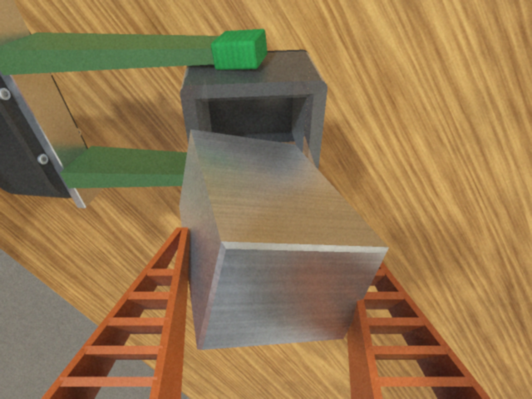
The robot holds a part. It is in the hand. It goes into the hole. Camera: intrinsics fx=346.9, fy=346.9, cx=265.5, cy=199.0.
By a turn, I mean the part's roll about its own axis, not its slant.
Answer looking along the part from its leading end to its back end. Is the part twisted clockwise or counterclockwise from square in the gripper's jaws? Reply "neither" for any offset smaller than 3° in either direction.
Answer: Counterclockwise
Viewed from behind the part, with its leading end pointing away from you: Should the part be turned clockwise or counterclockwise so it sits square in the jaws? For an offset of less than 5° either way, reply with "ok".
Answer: Counterclockwise
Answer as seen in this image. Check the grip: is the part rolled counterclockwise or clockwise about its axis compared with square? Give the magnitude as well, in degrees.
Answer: Clockwise, 14°
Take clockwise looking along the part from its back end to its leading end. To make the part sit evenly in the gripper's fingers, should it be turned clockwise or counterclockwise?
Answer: Counterclockwise
